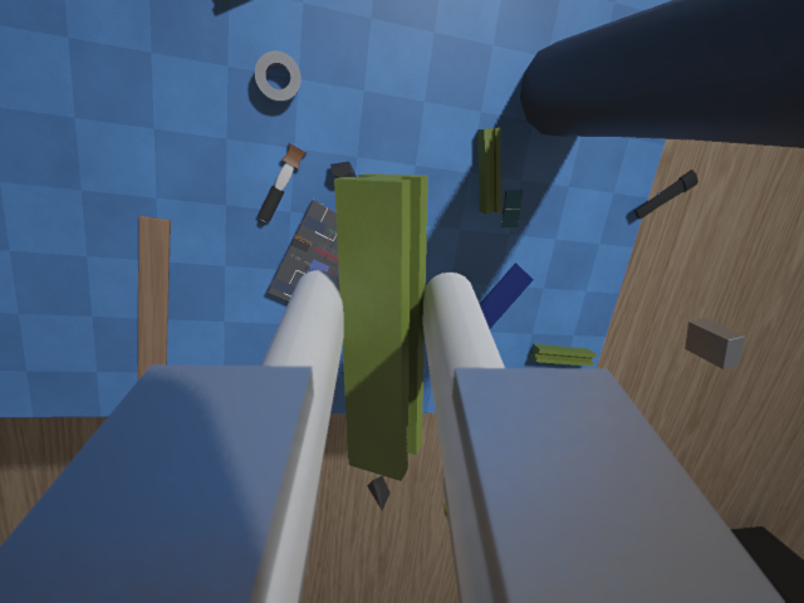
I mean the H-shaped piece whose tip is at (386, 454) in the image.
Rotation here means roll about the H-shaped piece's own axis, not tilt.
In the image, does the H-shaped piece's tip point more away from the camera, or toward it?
Away
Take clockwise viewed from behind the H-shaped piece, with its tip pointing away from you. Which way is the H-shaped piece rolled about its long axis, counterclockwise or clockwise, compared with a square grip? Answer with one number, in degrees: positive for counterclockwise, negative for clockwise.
-24
